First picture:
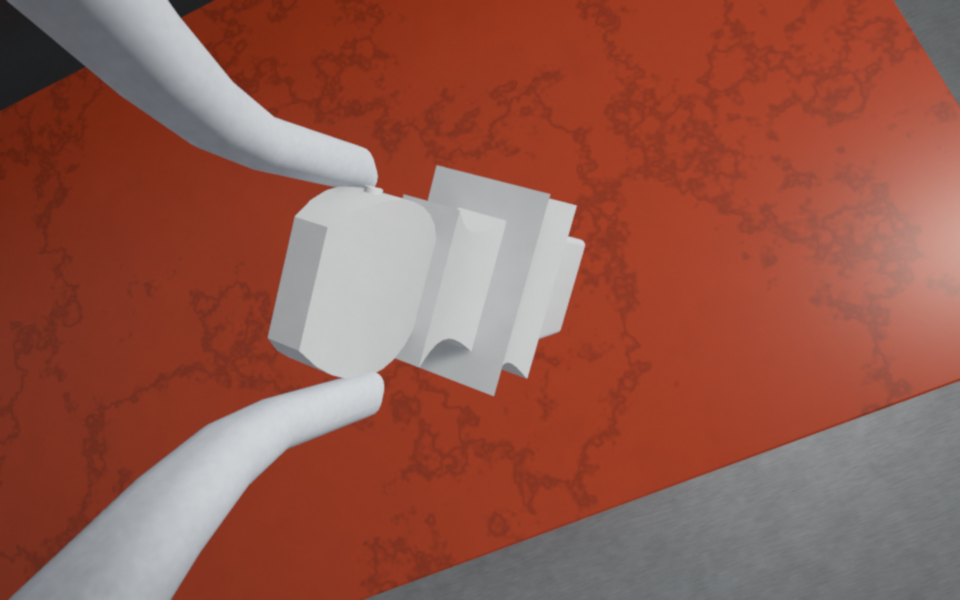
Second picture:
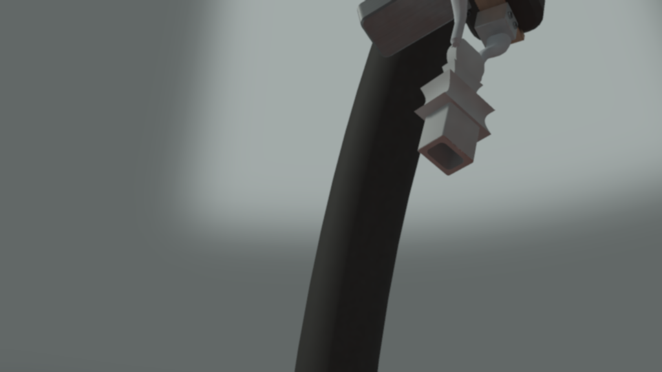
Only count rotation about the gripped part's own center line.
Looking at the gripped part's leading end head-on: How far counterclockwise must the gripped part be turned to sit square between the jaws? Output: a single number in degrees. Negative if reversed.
-17.9
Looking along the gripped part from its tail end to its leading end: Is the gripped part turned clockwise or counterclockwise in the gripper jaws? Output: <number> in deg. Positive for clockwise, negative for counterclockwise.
+17.9
